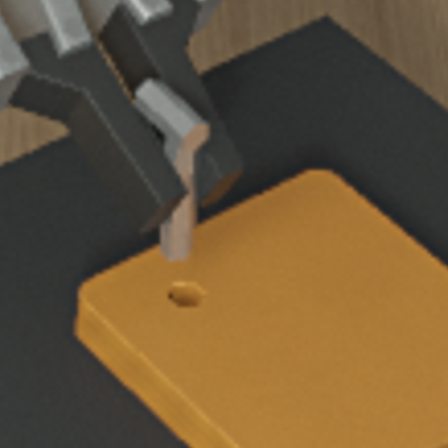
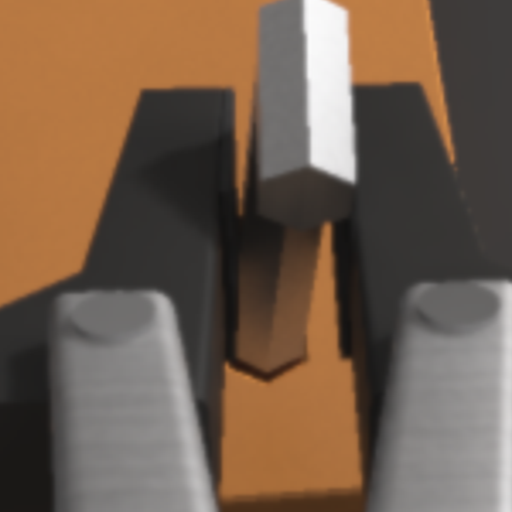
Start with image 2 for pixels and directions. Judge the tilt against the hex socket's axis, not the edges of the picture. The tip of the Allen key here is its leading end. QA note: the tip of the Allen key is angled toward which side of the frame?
Left
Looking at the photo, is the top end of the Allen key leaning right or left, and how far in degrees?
Right, 5°
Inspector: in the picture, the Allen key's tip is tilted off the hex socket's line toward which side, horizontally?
Left
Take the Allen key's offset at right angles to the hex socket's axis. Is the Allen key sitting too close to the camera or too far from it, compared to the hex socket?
Too close
